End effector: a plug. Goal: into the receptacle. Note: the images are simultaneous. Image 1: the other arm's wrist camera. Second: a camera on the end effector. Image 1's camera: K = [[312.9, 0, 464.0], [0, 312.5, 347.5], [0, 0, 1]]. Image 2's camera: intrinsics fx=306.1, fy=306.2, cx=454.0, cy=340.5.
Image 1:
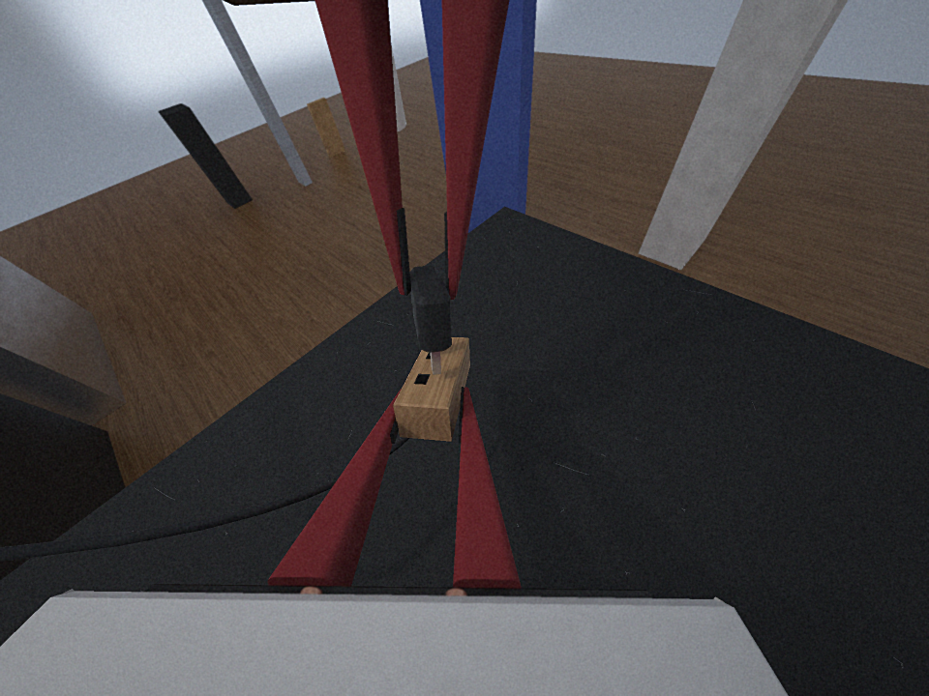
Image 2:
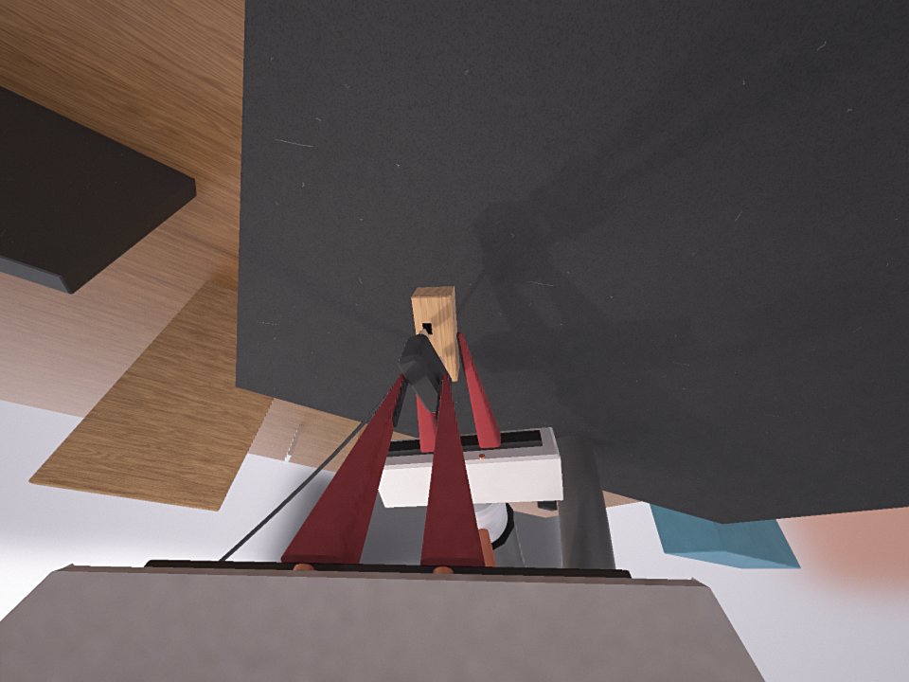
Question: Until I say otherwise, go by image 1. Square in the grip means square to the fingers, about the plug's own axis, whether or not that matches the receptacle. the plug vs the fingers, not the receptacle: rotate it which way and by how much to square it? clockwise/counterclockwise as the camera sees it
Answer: clockwise, 24°

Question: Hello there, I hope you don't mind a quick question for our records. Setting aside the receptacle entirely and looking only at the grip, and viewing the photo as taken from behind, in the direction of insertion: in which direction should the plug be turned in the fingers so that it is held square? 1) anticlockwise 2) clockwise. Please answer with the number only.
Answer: 2

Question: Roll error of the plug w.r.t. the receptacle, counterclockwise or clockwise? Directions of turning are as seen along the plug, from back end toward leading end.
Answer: counterclockwise

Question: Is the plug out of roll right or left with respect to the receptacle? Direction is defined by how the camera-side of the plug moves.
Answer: right

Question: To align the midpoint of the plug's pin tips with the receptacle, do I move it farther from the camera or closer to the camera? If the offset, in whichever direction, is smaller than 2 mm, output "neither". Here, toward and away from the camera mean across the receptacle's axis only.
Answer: neither

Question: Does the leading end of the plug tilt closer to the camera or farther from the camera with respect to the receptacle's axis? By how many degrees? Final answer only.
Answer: farther, 4°

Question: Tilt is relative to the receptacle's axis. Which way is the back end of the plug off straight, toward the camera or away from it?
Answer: Toward the camera, by 4°.

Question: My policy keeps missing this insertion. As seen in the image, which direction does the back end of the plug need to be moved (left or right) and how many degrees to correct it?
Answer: Left, 2 degrees

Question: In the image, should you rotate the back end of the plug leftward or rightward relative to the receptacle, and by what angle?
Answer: Leftward, 2°

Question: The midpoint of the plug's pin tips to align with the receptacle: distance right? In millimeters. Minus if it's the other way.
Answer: -3.2

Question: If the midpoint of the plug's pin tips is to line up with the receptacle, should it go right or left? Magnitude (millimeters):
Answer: left, 3.2 mm

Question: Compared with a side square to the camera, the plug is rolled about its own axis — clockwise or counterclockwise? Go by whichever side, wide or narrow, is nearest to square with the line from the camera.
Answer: counterclockwise
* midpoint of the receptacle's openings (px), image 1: (427, 366)
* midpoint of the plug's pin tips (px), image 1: (433, 358)
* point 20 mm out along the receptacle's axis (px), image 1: (423, 332)
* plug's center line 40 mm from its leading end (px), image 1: (427, 283)
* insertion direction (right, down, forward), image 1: [0.04, 0.86, 0.51]
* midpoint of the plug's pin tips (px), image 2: (432, 347)
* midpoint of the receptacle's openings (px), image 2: (429, 344)
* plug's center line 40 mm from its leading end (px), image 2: (424, 385)
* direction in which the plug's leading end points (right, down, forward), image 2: [0.05, -0.49, 0.87]
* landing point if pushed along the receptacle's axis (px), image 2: (433, 343)
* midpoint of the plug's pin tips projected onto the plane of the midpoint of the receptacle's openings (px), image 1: (434, 366)
